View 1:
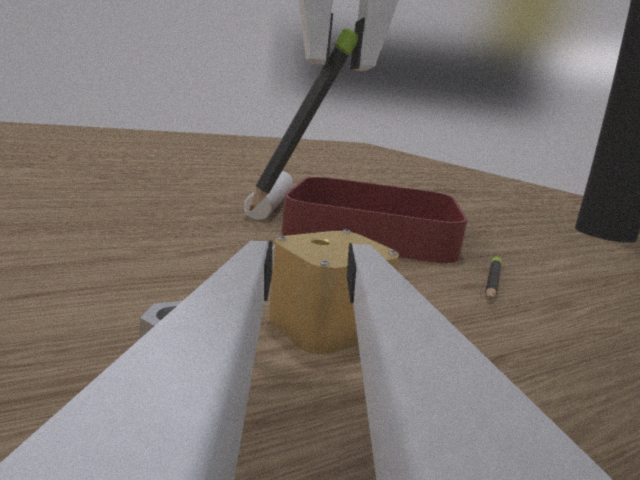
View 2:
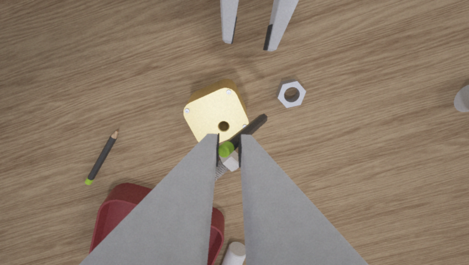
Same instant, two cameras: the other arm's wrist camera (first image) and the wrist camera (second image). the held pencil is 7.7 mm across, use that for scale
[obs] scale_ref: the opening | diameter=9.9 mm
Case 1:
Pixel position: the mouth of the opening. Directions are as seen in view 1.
[320, 241]
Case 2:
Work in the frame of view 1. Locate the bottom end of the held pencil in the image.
[250, 210]
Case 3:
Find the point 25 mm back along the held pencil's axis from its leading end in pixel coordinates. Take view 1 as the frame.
[277, 162]
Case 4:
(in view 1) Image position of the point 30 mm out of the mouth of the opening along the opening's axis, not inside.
[327, 184]
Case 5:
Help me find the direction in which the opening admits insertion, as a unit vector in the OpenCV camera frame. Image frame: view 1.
[-0.11, 0.95, 0.30]
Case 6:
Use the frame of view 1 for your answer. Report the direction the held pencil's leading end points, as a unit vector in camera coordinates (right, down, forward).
[-0.52, 0.83, 0.22]
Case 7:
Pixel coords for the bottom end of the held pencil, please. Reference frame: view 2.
[267, 114]
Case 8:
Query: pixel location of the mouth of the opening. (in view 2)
[223, 126]
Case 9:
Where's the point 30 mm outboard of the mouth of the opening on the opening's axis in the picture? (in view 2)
[222, 139]
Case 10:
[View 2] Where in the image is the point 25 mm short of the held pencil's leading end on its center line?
[257, 122]
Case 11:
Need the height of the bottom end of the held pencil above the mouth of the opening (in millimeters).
19.2
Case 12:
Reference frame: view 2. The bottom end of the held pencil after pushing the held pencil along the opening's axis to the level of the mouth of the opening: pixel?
[264, 107]
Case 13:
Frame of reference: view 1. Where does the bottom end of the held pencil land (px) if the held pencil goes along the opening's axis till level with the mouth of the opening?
[247, 250]
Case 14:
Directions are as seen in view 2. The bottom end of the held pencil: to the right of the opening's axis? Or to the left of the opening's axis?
Right
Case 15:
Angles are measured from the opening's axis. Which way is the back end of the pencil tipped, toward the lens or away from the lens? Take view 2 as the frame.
Toward the lens
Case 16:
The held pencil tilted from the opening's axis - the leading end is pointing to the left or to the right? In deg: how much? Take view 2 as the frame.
24° right
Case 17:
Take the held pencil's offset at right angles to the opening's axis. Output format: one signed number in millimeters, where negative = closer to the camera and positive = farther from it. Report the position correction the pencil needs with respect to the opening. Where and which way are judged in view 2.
12.5
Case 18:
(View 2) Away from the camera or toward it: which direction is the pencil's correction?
Away from the camera.
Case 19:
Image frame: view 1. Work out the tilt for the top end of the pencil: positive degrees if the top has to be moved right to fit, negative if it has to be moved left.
-25°
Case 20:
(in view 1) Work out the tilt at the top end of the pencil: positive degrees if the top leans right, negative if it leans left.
+25°
